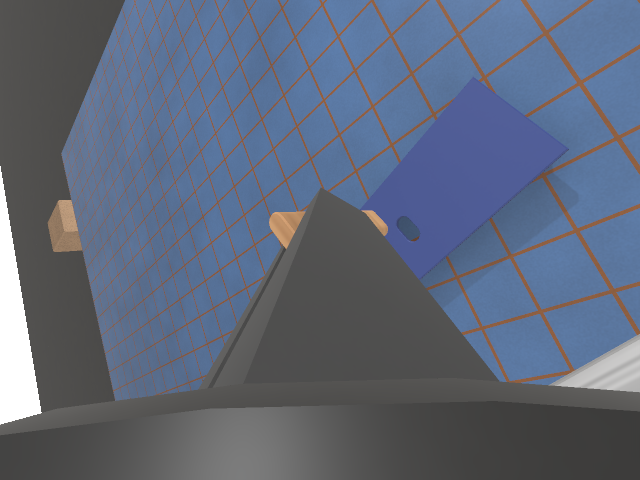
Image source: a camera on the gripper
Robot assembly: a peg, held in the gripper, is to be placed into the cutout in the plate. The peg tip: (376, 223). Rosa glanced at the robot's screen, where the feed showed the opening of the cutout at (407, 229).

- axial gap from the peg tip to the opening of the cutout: 29 mm
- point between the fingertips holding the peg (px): (327, 219)
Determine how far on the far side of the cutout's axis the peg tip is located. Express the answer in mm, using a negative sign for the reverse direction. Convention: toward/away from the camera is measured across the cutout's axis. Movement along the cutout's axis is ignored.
-3
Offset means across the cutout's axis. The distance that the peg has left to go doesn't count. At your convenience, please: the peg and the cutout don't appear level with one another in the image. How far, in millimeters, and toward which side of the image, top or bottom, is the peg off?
Toward the top, 2 mm
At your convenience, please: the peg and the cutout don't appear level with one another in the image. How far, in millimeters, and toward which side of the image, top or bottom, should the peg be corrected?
Toward the bottom, 2 mm
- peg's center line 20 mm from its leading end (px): (341, 226)
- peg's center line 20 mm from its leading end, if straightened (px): (339, 224)
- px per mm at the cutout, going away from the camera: 2.4
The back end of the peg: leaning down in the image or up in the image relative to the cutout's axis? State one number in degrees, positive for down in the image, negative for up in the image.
+1.6
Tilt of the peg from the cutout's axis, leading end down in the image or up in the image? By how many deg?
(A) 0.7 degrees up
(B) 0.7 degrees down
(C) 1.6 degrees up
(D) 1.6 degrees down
C
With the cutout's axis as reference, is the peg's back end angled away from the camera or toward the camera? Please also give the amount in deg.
1.1 degrees toward
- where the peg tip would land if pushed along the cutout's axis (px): (413, 222)
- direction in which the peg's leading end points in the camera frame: [0.61, -0.08, 0.79]
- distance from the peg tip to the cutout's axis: 4 mm
